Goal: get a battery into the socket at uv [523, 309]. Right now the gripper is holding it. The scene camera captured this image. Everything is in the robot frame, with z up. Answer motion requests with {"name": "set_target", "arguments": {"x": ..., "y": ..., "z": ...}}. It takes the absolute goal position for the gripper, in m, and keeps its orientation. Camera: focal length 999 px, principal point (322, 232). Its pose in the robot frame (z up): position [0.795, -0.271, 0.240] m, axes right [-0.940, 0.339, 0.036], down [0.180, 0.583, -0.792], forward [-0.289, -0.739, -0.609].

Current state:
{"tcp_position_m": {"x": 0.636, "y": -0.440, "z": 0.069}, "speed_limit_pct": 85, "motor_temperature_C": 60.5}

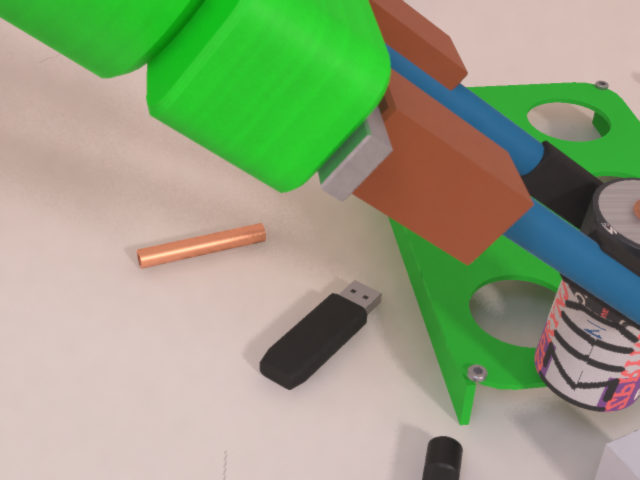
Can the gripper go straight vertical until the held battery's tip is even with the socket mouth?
{"name": "set_target", "arguments": {"x": 0.636, "y": -0.440, "z": 0.063}}
